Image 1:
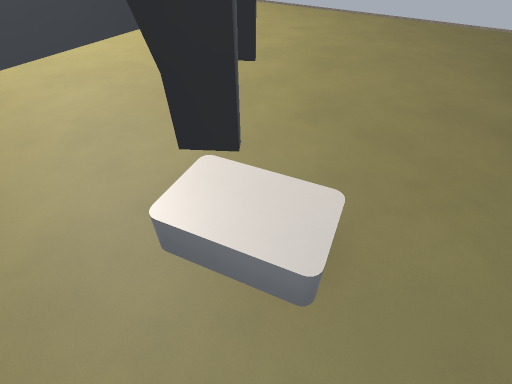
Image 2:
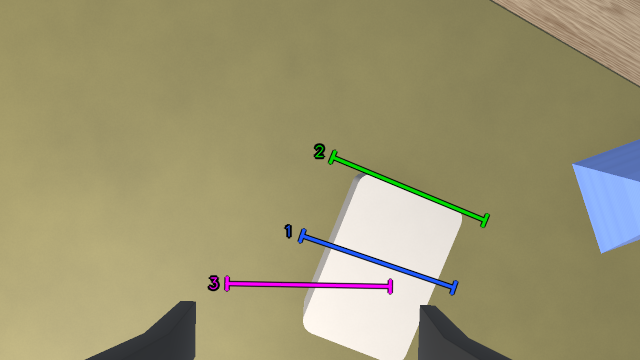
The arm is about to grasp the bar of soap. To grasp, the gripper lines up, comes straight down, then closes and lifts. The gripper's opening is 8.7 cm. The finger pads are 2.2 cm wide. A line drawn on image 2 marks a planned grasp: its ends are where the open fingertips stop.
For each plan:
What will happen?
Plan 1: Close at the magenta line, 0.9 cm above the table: A finger hits the bar of soap on the way in.
